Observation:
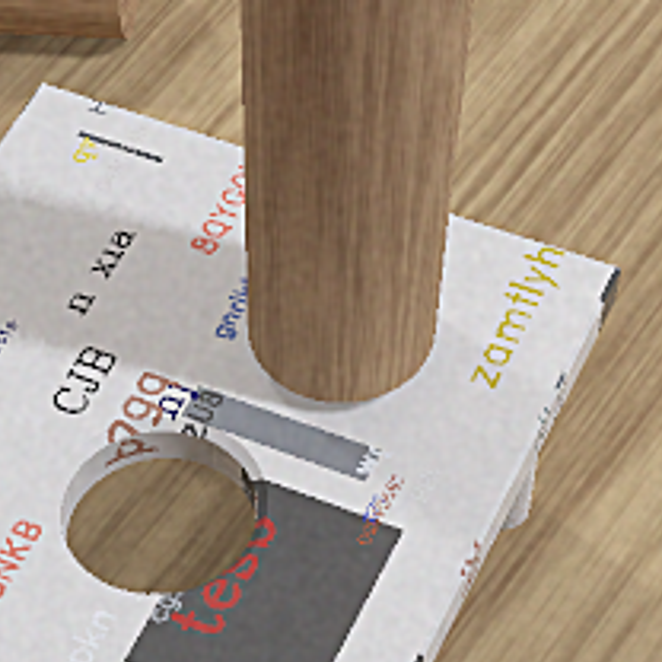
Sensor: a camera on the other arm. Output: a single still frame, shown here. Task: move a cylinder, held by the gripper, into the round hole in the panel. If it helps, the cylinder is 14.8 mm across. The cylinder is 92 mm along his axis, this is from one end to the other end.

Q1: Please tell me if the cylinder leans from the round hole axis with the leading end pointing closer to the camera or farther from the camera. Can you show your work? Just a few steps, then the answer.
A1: Leading end at (341, 325)
30 mm back along its center line: (355, 30)
If it were straight, that would be at (346, 17)
The difference has a component of 13.2 px closer to the camera
At about 11.01 px/mm, that's 13.2 / 11.01 = 1.2 mm
Its top leans asin(1.2 / 30) = 2° that way, so its leading end points farther from the camera
Final answer: Farther
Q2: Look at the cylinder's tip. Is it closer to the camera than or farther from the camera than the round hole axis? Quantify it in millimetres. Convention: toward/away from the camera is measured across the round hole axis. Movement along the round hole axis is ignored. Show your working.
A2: Leading end at (341, 325), round hole at (158, 504)
Gap along the axis ≈ 2.1 mm
Pushed straight in, it lands at (341, 343)
Its miss has a component of 150.9 px farther from the camera
Scale that way ≈ 10.29 px/mm
Offset = 150.9 / 10.29 = 14.7 mm
Final answer: Farther, 14.7 mm
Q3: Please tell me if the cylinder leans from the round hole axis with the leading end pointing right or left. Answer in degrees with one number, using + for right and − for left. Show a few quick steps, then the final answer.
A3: Leading end at (341, 325)
30 mm back along its center line: (355, 30)
If it were straight, that would be at (346, 17)
The difference has a component of 7.8 px right
At about 15.43 px/mm, that's 7.8 / 15.43 = 0.5 mm
Its top leans asin(0.5 / 30) = 1° that way, so its leading end points left
Final answer: -1
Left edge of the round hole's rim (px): (59, 510)
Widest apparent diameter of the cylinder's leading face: 188 px
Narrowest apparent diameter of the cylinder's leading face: 151 px
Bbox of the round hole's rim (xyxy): [59, 424, 257, 588]
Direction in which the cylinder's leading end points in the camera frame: [0.04, 0.41, 0.91]
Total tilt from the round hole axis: 2°
